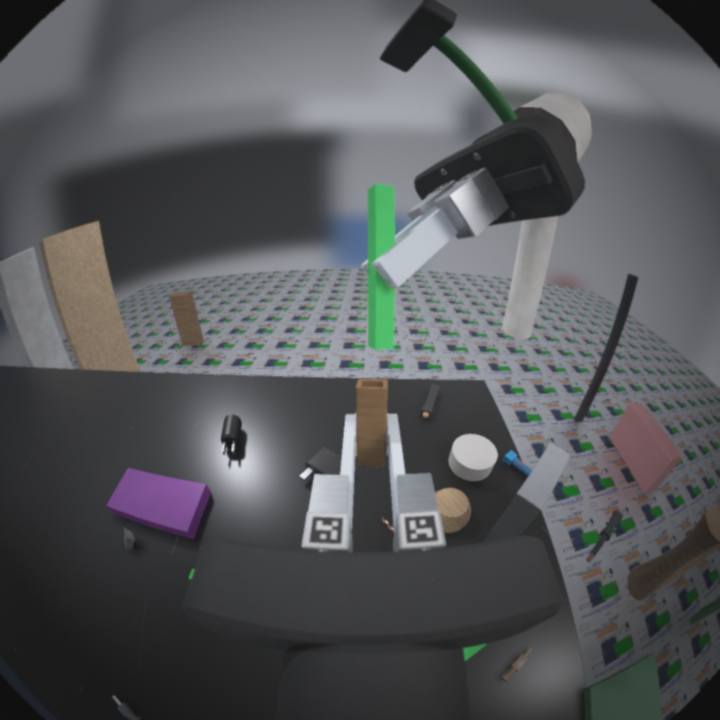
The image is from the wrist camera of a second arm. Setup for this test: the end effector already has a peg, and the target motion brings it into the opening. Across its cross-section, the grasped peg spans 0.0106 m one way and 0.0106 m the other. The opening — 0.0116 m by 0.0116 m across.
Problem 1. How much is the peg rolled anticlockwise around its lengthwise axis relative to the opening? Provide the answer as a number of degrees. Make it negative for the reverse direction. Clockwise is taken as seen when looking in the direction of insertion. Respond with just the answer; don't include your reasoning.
+26
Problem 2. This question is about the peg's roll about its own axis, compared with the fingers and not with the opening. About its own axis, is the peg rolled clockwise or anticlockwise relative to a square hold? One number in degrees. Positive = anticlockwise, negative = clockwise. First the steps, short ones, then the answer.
Across its tip, its midline runs from (371, 348) to (389, 346)
Square in the fingers, that would run from (371, 348) to (389, 346)
So it's rolled about 0°
So: 0
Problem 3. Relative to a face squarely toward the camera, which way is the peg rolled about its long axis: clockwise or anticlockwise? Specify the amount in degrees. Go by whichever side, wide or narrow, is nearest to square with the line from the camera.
Anticlockwise, 25°
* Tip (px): (380, 347)
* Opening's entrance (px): (372, 383)
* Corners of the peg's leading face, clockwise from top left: (367, 346), (385, 345), (393, 348), (375, 350)
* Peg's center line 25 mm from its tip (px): (381, 301)
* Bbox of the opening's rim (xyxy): [361, 380, 383, 387]
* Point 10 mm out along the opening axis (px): (372, 365)
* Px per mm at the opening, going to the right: 1.8
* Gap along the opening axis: 19.9 mm
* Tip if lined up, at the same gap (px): (372, 348)
